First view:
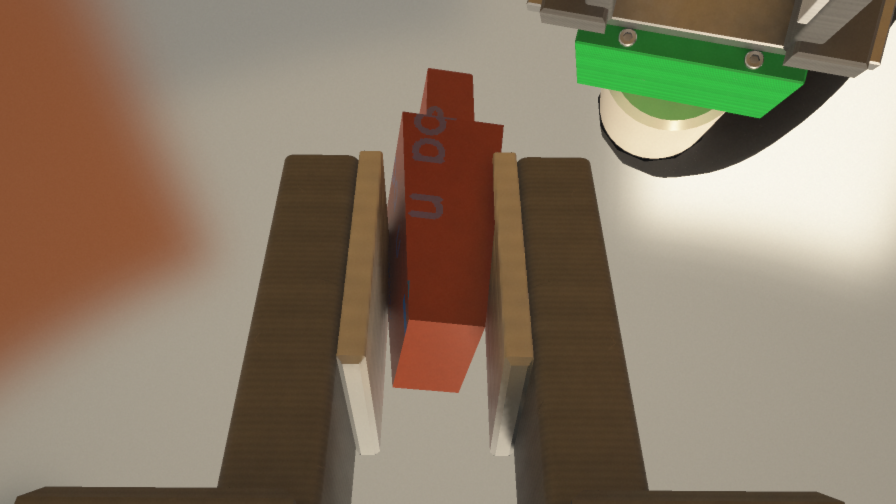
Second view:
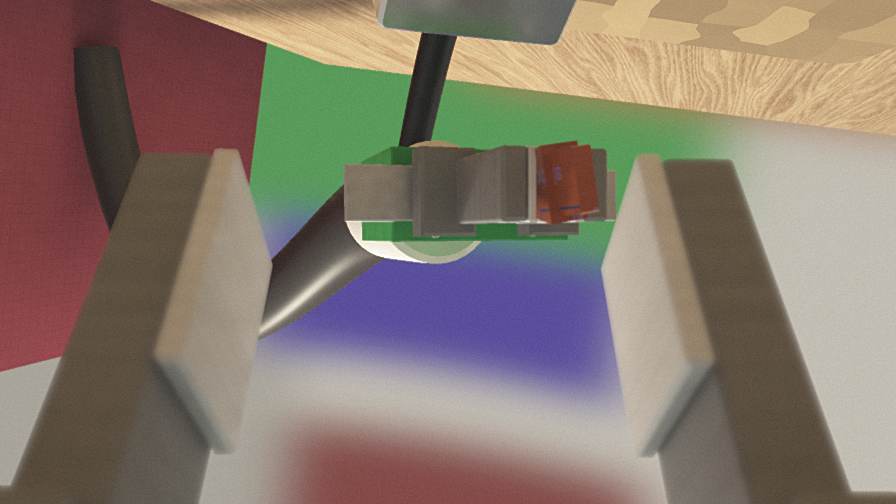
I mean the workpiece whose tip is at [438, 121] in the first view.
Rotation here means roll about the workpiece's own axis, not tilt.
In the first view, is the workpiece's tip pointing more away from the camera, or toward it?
Away
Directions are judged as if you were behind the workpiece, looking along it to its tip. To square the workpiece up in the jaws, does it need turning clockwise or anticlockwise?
Anticlockwise
